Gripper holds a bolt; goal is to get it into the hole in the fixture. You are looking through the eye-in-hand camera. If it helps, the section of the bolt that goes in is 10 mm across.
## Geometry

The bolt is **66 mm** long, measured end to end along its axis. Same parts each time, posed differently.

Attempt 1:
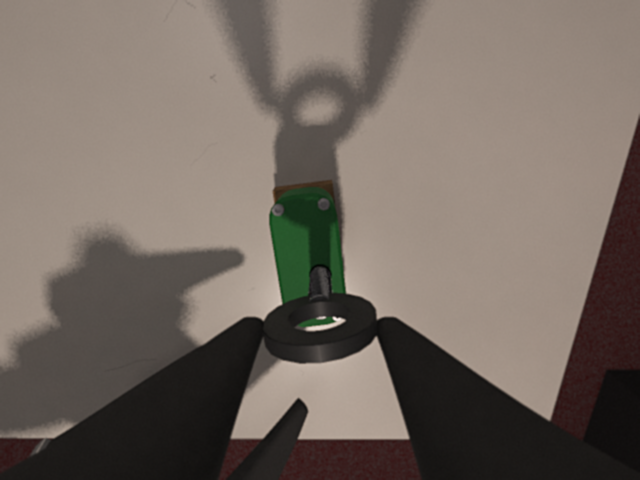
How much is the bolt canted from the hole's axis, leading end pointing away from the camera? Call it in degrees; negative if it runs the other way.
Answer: 0.0
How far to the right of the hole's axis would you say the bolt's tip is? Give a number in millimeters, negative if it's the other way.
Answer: 0.0
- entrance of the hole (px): [320, 274]

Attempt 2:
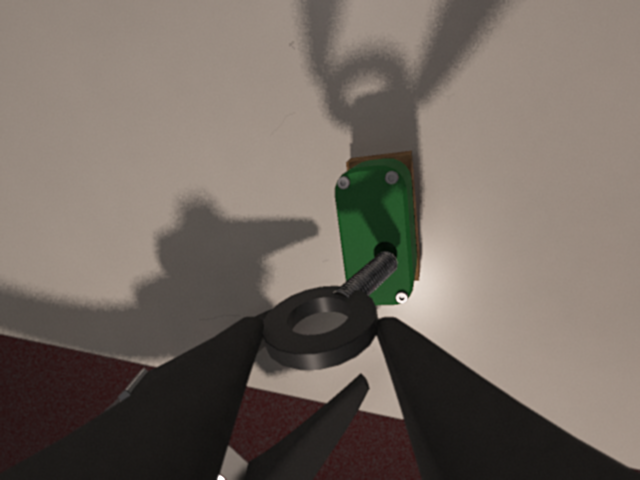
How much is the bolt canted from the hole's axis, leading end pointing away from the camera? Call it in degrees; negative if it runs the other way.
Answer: -15.2
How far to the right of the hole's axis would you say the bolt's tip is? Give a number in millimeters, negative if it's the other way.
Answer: +2.2
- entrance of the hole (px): [385, 252]
